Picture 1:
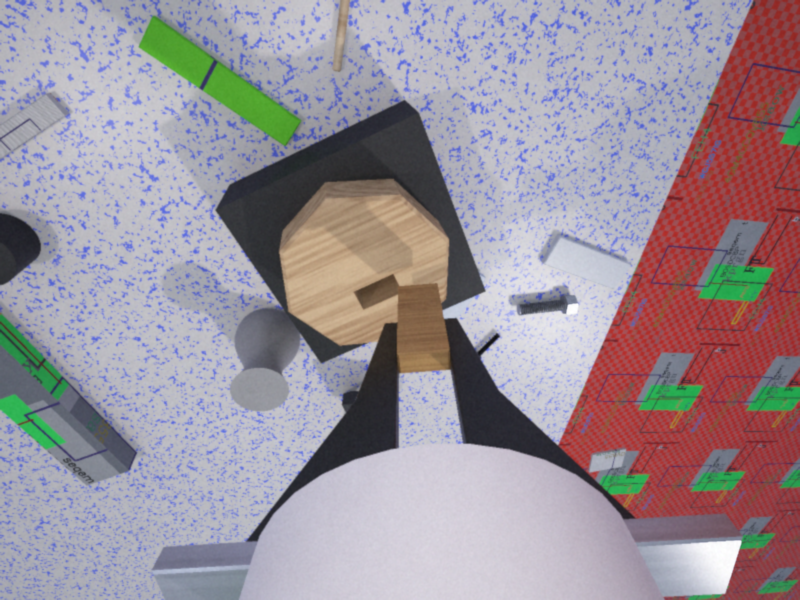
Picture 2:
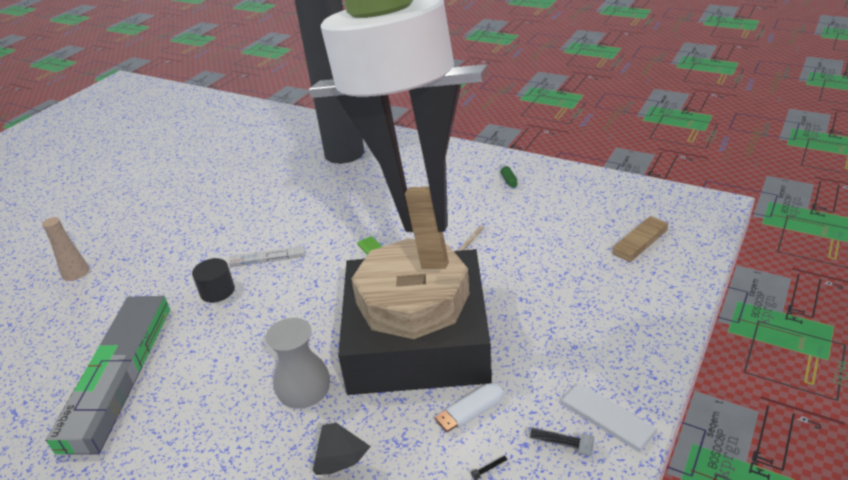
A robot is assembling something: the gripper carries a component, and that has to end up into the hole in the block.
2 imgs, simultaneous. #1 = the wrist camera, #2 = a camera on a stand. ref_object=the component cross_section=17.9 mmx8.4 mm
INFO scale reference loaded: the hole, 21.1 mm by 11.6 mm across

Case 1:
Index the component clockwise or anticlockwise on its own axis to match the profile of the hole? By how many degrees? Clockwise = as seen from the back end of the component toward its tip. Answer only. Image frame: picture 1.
18 degrees anticlockwise
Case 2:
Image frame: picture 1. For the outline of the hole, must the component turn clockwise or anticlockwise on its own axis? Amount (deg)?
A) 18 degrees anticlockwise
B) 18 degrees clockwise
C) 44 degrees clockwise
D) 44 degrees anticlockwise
A
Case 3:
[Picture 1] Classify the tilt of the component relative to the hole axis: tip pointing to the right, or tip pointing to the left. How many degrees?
7 degrees right
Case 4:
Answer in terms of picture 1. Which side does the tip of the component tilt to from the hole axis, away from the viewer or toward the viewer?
away
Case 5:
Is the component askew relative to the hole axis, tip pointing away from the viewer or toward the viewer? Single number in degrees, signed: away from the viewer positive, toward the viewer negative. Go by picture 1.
+8
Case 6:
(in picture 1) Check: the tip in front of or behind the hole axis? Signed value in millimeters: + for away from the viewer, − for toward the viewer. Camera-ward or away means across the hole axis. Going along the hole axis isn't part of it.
-1.0
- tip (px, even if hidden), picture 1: [418, 292]
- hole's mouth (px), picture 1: [378, 292]
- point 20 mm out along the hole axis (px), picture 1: [383, 314]
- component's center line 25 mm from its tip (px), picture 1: [420, 316]
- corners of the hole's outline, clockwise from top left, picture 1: [353, 291], [393, 273], [402, 292], [363, 309]
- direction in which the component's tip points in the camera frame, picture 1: [0.00, -0.42, 0.91]
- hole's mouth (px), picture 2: [411, 280]
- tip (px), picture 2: [435, 266]
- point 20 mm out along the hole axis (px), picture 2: [408, 258]
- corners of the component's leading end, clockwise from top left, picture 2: [425, 263], [448, 263], [445, 269], [422, 269]
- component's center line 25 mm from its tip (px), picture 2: [428, 235]
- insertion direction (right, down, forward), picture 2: [0.08, 0.79, 0.61]
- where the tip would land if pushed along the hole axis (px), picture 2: [436, 279]
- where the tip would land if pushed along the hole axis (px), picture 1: [413, 279]
